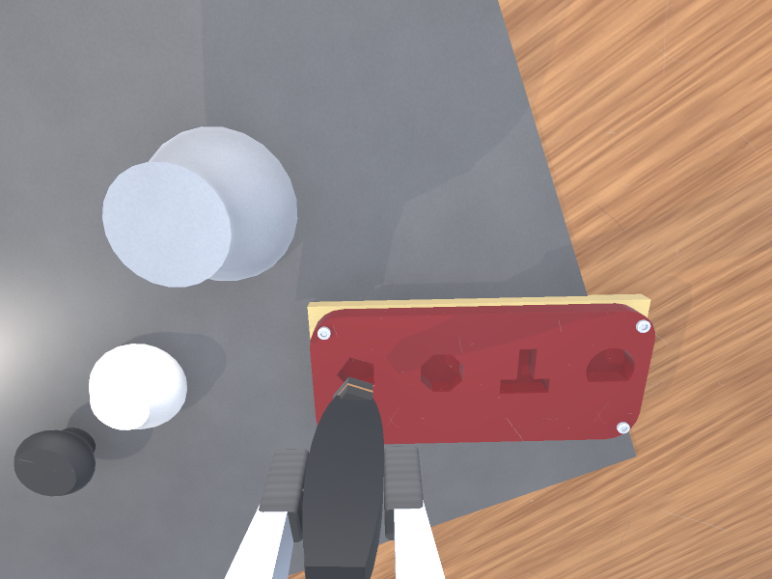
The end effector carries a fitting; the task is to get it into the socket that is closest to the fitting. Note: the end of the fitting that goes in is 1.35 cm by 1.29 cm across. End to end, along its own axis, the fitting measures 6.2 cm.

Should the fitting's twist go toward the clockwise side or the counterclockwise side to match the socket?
counterclockwise

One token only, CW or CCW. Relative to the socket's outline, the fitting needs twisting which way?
CCW

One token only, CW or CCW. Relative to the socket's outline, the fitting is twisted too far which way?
CW
